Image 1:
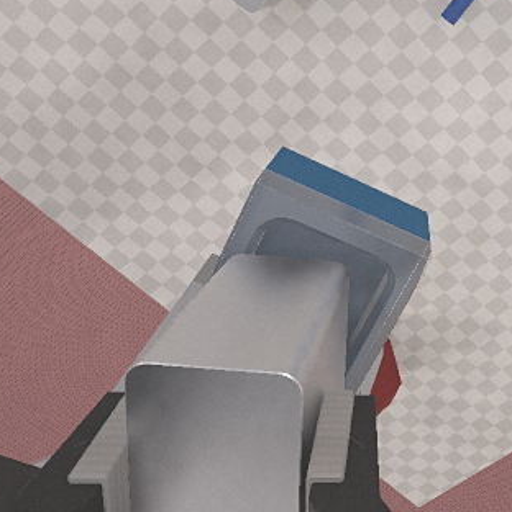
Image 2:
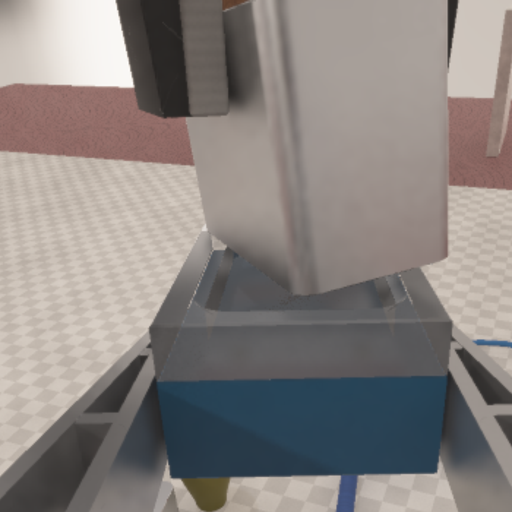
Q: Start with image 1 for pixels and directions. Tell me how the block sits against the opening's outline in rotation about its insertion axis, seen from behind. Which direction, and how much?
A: Counterclockwise, 23 degrees
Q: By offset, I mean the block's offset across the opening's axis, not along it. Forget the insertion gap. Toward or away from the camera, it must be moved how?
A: Toward the camera
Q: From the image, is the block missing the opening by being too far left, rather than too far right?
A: No
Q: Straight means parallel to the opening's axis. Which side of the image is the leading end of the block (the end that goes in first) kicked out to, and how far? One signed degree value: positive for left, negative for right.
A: -6°
